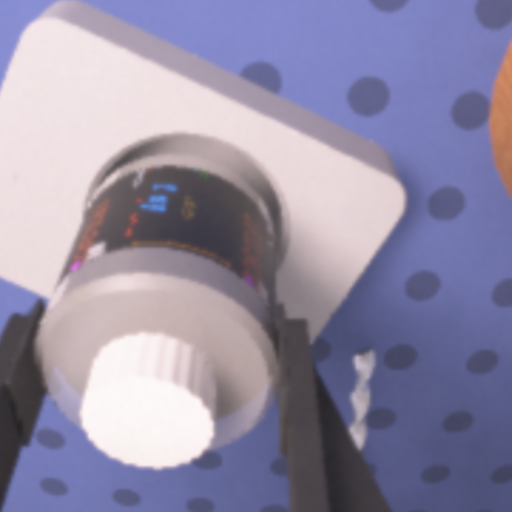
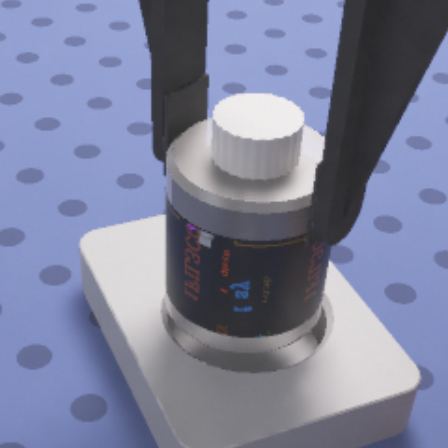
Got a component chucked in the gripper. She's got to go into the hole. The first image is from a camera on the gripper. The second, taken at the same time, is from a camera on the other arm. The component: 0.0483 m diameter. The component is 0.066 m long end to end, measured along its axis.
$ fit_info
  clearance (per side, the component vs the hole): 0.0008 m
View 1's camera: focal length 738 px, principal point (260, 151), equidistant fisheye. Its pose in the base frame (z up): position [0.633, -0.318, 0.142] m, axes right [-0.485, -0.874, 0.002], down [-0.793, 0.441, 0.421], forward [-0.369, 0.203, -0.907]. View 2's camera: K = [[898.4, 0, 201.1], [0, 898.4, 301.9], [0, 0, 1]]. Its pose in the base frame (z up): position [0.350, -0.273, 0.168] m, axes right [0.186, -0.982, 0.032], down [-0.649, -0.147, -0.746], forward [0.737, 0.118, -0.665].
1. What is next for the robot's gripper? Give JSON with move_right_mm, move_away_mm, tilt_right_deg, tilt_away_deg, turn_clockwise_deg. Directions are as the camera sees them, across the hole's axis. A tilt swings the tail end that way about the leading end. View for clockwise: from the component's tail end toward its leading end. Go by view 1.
{"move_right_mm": 1.4, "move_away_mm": -0.9, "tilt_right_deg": 0, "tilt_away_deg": 0, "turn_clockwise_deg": 0}
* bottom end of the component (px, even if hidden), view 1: (178, 237)
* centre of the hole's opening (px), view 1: (185, 229)
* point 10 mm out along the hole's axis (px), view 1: (182, 250)
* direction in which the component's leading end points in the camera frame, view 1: [0.00, -0.42, 0.91]
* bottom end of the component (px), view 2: (242, 302)
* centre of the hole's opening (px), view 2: (247, 310)
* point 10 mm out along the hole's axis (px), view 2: (249, 286)
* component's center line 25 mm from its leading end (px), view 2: (248, 238)
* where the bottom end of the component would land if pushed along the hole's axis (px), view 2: (242, 309)
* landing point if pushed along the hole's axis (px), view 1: (179, 231)
